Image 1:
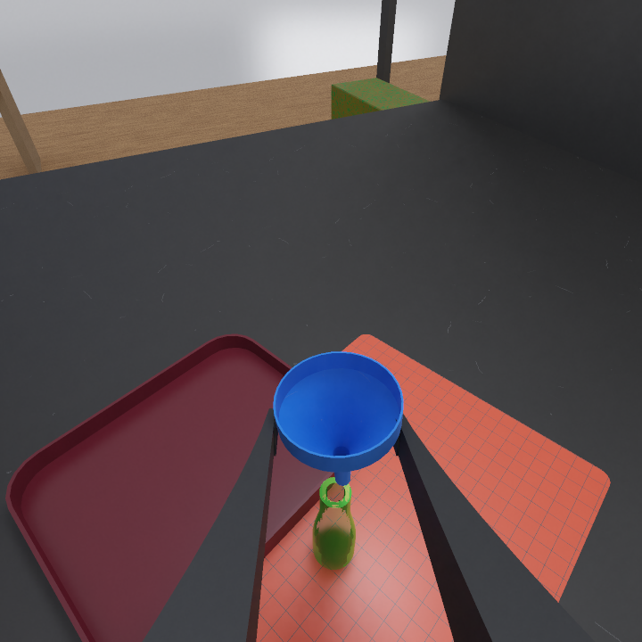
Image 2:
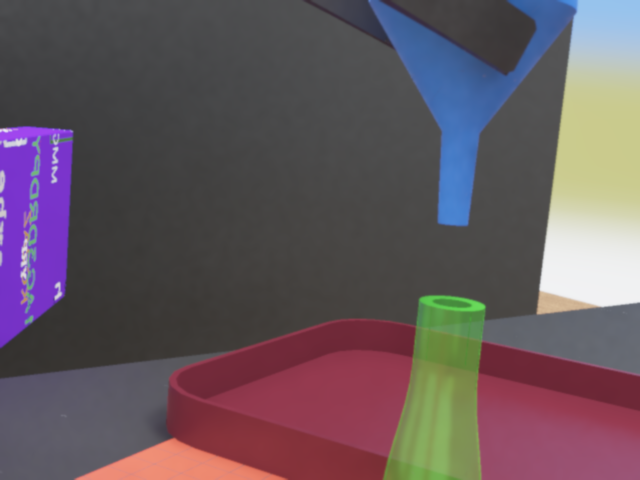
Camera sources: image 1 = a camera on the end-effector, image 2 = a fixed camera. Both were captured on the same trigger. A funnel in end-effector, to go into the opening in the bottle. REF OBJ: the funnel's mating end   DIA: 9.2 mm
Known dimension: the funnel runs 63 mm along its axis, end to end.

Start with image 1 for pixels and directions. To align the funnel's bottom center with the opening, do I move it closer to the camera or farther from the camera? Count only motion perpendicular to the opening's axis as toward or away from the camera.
Farther
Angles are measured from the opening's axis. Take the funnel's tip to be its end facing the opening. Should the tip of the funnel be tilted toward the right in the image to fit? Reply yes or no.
no
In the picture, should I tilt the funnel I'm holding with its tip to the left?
Yes
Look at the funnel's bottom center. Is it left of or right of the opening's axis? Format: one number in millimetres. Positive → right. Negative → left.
+3.3
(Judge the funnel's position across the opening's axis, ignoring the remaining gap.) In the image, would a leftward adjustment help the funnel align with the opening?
Yes
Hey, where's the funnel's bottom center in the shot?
[342, 478]
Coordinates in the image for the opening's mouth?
[335, 492]
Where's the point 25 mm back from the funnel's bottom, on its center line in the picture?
[341, 451]
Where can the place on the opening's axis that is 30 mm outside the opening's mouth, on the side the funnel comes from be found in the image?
[336, 462]
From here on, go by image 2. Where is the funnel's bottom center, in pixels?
[452, 224]
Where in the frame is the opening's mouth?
[452, 303]
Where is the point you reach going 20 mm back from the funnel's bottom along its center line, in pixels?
[459, 143]
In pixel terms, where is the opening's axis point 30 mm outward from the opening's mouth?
[465, 187]
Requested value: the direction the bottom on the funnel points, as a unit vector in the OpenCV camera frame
[-0.07, 0.99, 0.09]
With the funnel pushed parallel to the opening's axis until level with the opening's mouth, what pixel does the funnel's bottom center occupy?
[443, 305]
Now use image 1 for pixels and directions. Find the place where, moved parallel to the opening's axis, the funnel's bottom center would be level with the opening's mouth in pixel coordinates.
[341, 498]
